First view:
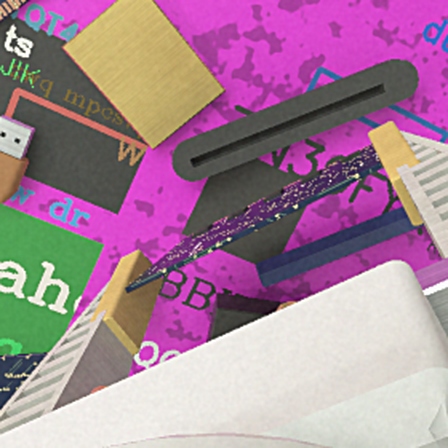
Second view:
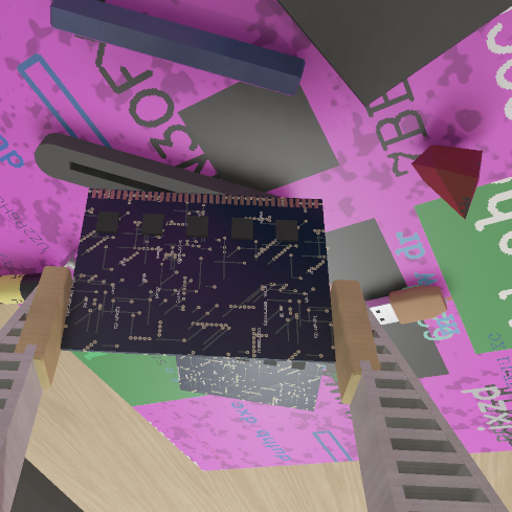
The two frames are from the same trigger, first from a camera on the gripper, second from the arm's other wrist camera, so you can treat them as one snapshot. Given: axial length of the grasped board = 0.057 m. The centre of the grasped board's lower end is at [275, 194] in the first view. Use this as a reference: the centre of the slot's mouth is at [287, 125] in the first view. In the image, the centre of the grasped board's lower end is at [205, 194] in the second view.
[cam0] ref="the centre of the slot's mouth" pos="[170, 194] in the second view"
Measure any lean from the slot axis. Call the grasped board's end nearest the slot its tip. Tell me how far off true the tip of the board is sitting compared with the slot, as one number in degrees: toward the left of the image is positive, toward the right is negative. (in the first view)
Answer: -15°
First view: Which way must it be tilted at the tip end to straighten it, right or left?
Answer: left
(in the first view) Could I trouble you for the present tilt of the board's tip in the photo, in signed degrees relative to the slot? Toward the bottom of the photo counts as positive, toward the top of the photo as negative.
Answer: +6°
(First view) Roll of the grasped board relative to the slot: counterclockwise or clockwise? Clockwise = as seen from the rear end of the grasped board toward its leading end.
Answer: counterclockwise
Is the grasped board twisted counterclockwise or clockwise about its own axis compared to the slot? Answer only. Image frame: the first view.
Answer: counterclockwise
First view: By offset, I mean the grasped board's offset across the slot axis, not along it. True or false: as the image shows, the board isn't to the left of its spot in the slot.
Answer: False
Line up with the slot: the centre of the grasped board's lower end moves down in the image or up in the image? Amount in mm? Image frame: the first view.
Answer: 22.0 mm up
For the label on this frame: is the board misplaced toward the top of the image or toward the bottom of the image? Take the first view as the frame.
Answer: Bottom
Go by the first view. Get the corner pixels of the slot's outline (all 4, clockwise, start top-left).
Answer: [189, 159], [382, 83], [385, 92], [193, 167]
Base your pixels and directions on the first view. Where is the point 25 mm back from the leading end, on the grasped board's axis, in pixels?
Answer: [265, 208]
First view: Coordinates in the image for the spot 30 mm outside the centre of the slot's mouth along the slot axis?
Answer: [301, 139]
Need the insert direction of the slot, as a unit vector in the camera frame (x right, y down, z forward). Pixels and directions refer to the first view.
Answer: [-0.10, -0.29, 0.95]
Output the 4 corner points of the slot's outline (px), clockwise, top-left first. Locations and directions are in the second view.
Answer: [69, 161], [272, 219], [269, 226], [69, 169]
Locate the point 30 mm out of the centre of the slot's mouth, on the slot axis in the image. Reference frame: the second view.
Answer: [148, 248]
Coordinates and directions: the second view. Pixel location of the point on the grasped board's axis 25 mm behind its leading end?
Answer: [202, 259]
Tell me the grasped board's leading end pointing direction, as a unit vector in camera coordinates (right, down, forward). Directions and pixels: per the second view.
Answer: [0.04, -0.87, 0.49]
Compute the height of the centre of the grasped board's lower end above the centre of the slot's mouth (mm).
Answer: 17.0
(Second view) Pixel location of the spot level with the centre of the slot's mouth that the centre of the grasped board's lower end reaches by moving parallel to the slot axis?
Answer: [215, 165]
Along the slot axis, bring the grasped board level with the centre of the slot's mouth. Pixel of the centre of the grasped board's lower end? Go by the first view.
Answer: [270, 182]
